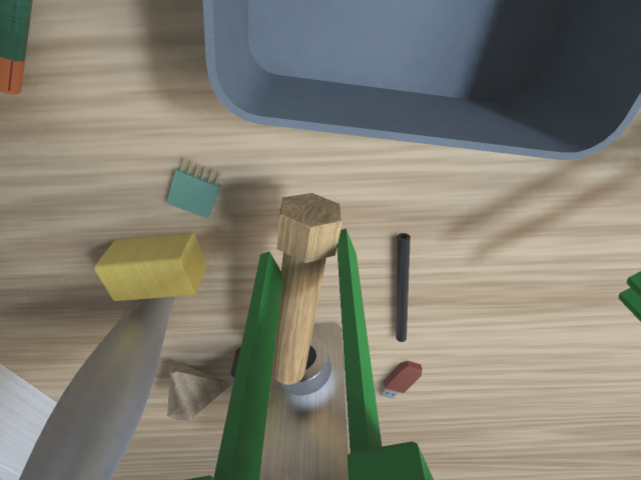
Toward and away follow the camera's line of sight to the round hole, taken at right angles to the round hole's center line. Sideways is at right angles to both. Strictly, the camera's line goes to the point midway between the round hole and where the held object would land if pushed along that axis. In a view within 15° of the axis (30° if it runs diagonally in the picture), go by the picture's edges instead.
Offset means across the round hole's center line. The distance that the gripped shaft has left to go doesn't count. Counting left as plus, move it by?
-9.3 mm
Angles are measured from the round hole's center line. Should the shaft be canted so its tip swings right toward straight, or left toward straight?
Right
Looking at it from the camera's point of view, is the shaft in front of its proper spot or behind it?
front
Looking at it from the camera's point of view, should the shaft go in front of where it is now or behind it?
behind
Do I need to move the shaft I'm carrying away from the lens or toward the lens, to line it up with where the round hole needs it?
I need to move it away from the lens.
